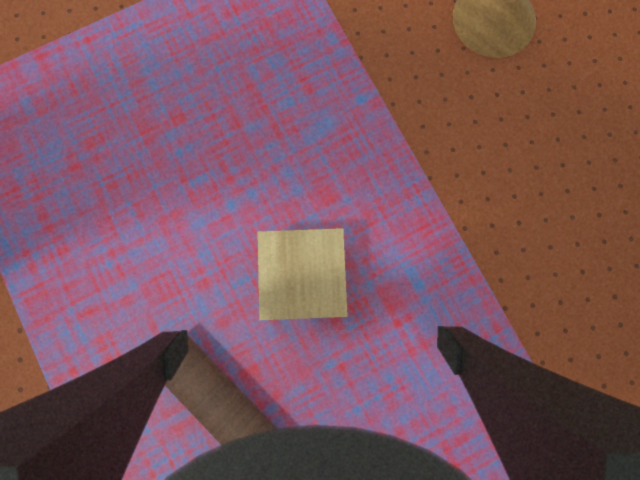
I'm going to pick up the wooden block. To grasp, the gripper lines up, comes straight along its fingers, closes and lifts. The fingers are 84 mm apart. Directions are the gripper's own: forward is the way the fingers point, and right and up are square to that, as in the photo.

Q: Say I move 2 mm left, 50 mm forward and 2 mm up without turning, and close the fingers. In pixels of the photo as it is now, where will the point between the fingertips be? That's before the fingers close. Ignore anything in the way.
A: [309, 289]

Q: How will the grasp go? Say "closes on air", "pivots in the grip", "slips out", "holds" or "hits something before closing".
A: closes on air

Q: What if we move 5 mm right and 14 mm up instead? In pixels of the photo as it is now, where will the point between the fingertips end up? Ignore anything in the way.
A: [326, 297]

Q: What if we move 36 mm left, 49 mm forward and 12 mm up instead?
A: [229, 269]
